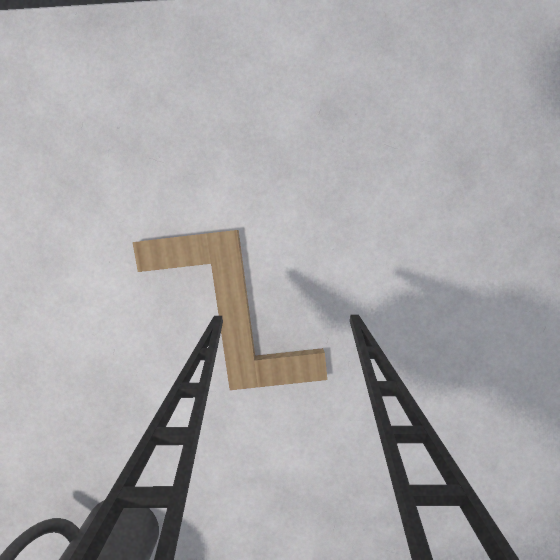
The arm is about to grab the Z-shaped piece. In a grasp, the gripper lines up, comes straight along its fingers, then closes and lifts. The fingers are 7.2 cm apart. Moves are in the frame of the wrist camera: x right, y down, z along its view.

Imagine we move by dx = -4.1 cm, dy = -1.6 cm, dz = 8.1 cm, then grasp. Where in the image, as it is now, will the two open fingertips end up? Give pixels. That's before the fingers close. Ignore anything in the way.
[189, 287] and [278, 286]

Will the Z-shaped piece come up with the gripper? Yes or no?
Yes
